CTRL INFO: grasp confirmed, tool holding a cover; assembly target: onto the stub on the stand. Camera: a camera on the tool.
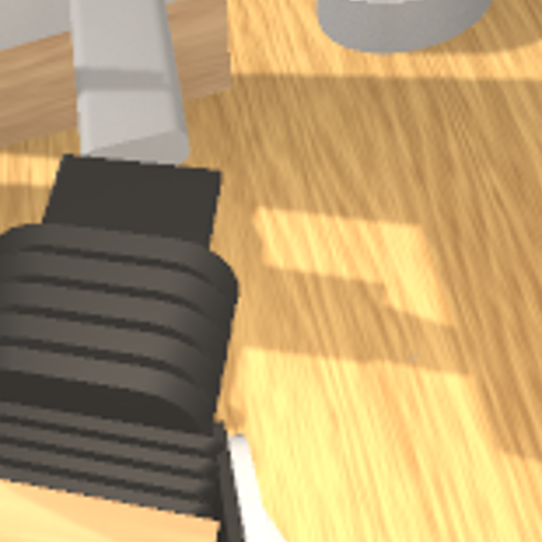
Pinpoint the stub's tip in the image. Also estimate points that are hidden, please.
(135, 157)
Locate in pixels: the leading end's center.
(138, 193)
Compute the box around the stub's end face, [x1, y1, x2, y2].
[82, 131, 189, 183]
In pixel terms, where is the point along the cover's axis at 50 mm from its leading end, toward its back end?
(59, 499)
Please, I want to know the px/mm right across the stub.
6.5
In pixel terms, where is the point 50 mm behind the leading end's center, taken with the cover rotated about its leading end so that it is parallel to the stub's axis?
(174, 491)
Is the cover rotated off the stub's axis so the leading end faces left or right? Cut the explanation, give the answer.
right
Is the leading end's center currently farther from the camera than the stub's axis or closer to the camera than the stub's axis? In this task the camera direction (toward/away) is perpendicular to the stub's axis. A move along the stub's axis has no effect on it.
closer
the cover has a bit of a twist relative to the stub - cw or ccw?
cw
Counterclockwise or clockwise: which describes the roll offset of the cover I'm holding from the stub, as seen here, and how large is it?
Clockwise, 11°.
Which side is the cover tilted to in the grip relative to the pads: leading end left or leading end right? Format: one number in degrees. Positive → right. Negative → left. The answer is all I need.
+15
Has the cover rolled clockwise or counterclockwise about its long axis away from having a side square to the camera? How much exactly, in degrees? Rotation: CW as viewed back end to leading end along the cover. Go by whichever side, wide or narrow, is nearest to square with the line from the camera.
counterclockwise, 8 deg
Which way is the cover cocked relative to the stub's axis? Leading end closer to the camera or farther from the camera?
closer
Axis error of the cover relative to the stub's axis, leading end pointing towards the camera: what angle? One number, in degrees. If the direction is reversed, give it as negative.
+2
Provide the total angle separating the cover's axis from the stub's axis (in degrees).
16 deg
